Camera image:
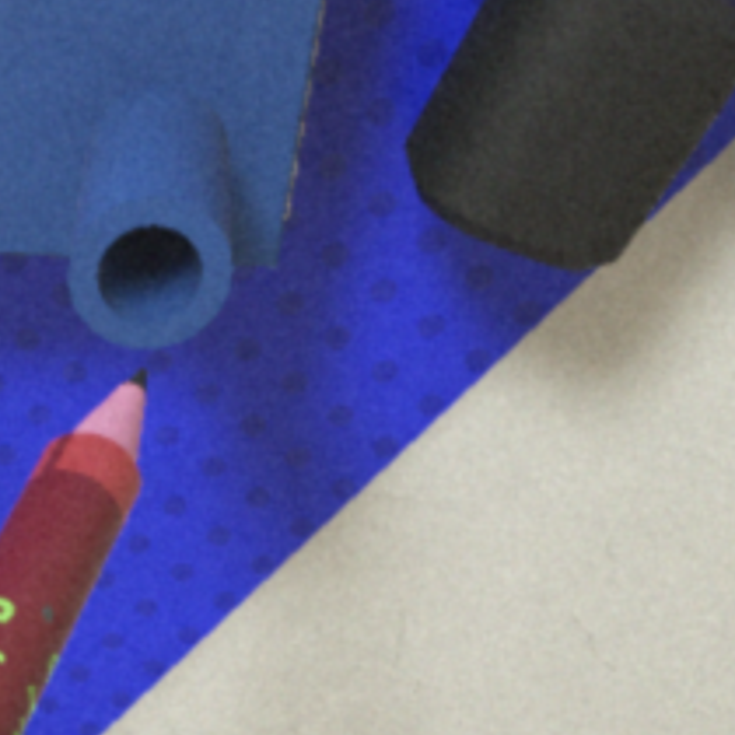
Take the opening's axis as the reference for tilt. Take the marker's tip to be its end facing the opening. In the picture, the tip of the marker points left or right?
right
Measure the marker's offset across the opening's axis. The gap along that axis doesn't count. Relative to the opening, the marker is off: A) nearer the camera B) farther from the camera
B
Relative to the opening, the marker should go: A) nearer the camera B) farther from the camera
A
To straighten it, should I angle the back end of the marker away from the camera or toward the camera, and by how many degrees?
Toward the camera, 7.2 degrees
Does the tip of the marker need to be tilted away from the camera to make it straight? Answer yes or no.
yes
